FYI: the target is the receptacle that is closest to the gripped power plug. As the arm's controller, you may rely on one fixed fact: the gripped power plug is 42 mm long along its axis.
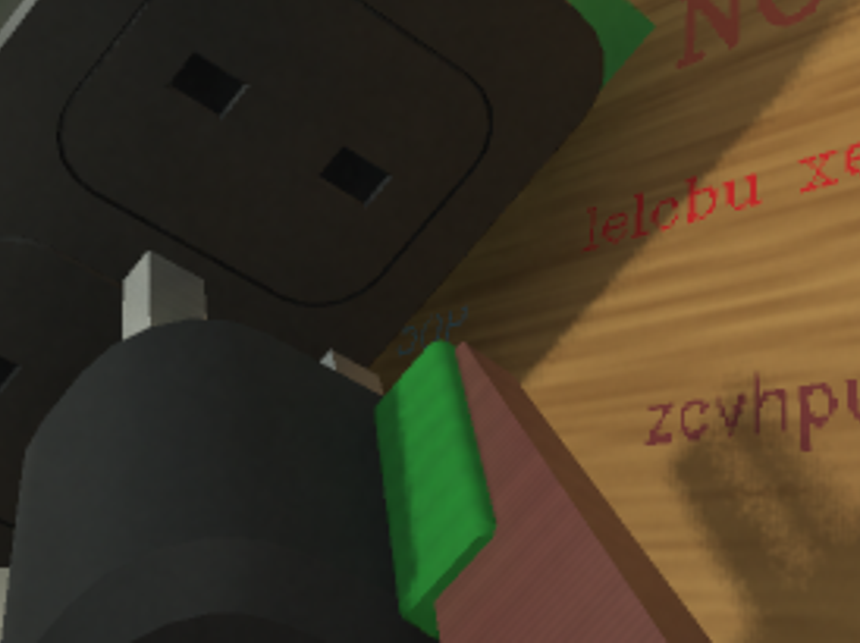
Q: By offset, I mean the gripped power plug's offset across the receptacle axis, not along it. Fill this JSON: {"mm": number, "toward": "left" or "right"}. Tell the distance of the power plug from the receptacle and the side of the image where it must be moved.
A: {"mm": 7, "toward": "right"}

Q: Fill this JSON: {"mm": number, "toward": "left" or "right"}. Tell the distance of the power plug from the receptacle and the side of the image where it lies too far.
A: {"mm": 7, "toward": "left"}

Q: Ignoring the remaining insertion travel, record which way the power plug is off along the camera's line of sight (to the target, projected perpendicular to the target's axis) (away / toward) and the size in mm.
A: Away, 6 mm

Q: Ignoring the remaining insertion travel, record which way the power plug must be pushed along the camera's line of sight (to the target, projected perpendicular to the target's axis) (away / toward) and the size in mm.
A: Toward, 6 mm

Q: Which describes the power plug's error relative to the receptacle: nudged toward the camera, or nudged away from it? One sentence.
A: It's nudged away from the camera.
